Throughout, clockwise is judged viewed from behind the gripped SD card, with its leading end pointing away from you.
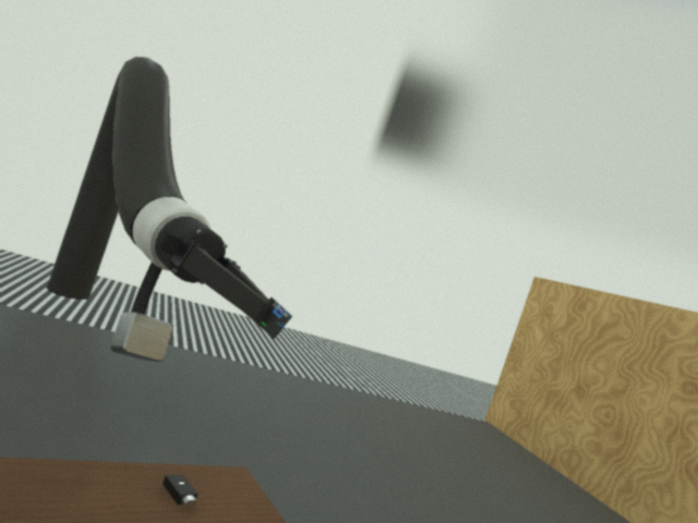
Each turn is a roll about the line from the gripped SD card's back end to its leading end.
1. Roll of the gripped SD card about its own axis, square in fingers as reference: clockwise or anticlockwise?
anticlockwise
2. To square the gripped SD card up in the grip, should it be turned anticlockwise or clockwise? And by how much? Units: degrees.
8° clockwise
